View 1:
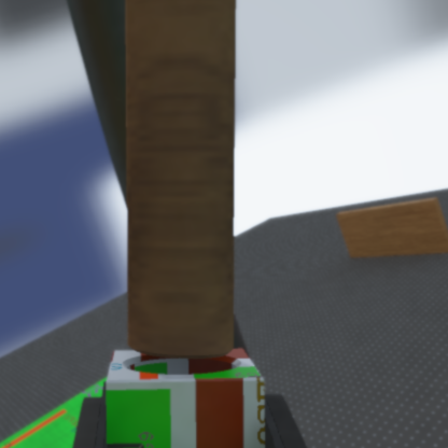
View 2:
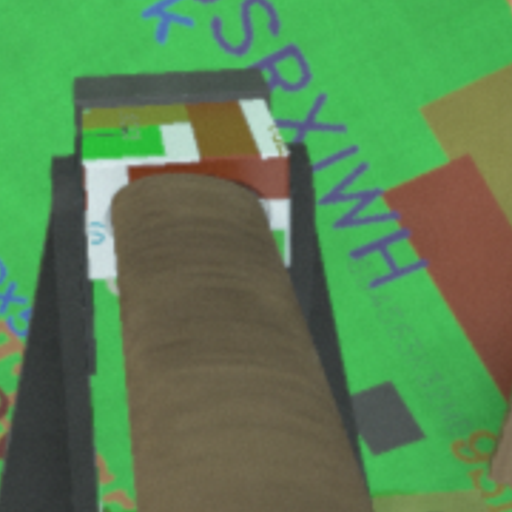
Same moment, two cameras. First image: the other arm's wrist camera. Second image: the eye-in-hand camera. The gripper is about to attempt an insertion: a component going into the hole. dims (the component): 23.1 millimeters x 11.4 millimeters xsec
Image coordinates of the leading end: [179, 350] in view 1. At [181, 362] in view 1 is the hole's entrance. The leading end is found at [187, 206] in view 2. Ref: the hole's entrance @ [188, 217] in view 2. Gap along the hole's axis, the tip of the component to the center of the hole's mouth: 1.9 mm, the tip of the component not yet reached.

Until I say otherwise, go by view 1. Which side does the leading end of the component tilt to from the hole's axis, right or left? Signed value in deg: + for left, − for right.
1
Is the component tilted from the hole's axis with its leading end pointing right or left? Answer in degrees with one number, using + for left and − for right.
1
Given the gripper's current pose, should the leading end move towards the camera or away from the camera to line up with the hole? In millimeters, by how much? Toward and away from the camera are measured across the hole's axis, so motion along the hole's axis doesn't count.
towards, 2.5 mm
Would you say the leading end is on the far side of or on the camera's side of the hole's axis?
far side
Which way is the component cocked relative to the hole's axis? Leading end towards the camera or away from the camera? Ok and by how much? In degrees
away, 2°
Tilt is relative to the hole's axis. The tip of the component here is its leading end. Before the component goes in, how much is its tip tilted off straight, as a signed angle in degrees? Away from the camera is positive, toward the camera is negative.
+2°
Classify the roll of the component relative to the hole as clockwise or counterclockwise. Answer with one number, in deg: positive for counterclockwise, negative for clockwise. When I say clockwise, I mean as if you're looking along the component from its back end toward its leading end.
-9
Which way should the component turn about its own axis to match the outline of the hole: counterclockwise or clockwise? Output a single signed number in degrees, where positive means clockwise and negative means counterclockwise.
-9
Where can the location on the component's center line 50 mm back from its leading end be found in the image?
[179, 118]
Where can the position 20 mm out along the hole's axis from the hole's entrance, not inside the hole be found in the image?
[180, 268]
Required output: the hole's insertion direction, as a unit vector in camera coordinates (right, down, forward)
[0.01, 1.00, 0.02]
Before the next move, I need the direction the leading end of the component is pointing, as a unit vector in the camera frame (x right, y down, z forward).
[0.00, 1.00, 0.06]
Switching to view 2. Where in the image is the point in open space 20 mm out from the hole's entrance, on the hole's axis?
[201, 276]
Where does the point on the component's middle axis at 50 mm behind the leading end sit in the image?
[231, 401]
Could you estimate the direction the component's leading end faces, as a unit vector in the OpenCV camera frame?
[-0.09, -0.38, 0.92]
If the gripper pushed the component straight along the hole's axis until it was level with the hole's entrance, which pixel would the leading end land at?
[186, 201]
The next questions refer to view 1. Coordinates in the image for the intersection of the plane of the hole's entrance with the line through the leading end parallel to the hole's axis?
[179, 358]
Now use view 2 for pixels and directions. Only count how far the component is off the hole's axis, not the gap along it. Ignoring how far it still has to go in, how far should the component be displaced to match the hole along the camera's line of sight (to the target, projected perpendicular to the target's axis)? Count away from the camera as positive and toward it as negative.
+2.6 mm
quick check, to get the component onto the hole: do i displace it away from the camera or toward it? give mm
away from the camera, 2.6 mm
